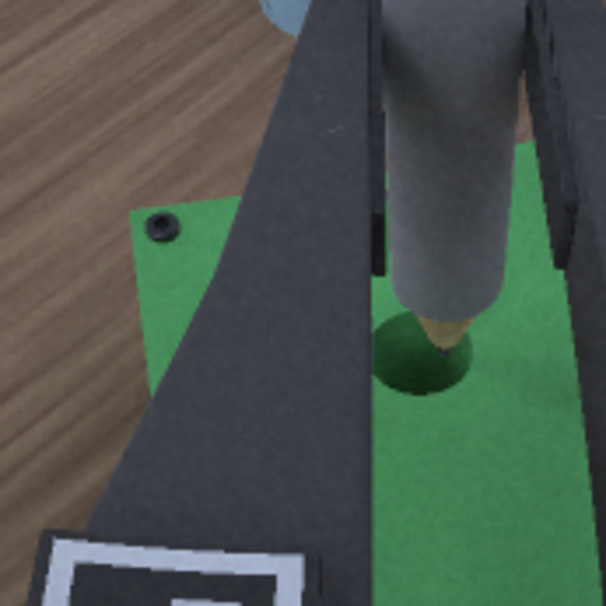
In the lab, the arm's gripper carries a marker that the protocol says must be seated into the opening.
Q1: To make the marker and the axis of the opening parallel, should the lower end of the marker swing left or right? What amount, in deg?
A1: 1 degree left
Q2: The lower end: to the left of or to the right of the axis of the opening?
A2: right
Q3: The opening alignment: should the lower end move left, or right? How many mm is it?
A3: 3.8 mm left
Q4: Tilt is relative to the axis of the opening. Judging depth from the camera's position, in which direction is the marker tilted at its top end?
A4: Toward the camera's position
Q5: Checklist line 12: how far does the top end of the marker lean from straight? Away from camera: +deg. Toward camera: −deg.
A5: -3°
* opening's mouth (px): (420, 352)
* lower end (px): (444, 353)
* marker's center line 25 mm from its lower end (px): (447, 269)
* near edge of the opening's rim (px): (417, 395)
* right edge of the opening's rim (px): (473, 353)
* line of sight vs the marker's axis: 29 degrees
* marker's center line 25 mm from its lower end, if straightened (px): (450, 263)
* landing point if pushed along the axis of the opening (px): (444, 355)
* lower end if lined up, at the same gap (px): (420, 349)
